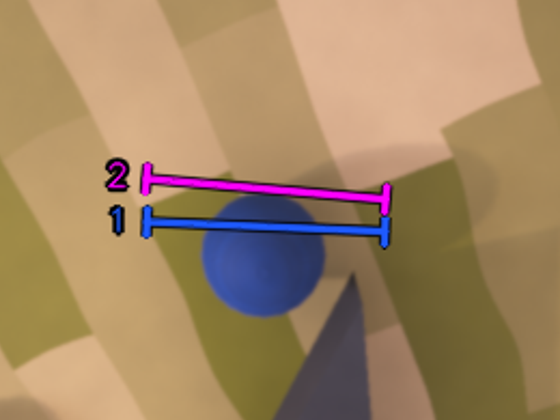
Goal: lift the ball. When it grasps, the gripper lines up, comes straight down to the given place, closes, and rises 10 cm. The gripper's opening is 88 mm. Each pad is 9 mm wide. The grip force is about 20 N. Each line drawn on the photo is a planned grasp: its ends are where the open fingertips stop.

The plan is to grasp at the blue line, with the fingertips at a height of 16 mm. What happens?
It's held firmly, and lifts cleanly.
